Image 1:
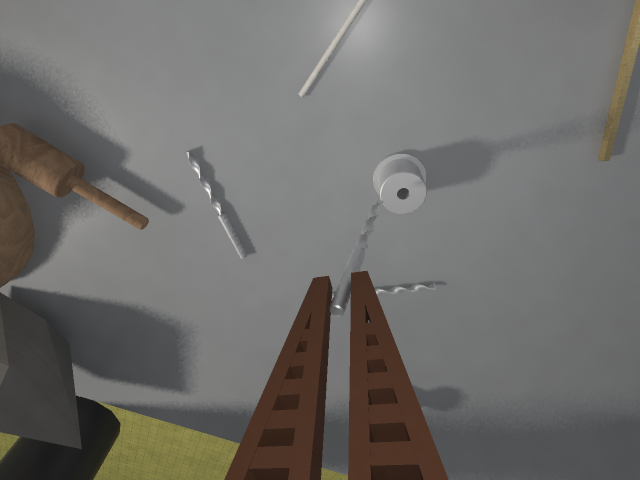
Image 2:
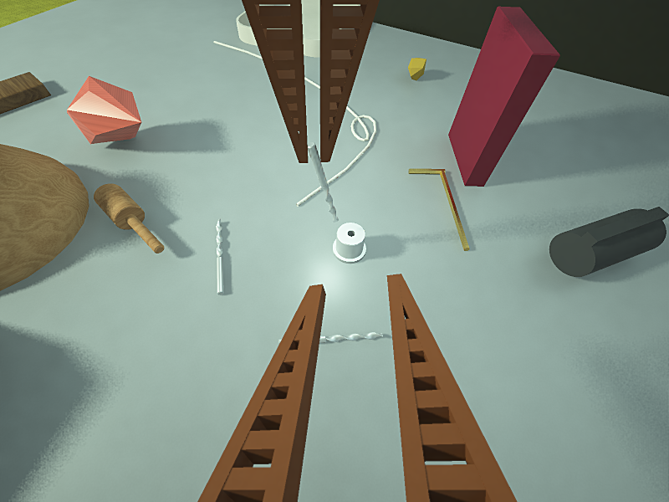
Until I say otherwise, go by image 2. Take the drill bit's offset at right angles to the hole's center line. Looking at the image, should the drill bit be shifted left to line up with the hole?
No

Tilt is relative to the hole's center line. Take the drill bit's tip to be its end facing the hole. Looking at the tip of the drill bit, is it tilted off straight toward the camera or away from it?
Away

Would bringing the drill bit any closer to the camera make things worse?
No

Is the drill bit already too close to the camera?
No

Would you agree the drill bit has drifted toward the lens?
No

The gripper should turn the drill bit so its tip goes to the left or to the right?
So the tip goes to the left.
